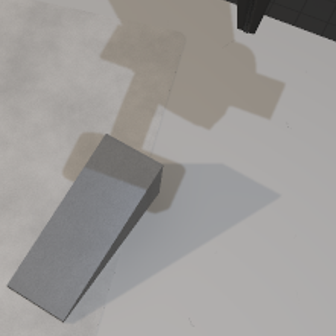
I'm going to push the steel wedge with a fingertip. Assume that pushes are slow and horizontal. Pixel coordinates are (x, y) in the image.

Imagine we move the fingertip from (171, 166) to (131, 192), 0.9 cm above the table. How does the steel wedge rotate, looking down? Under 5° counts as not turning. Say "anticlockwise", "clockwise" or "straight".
straight
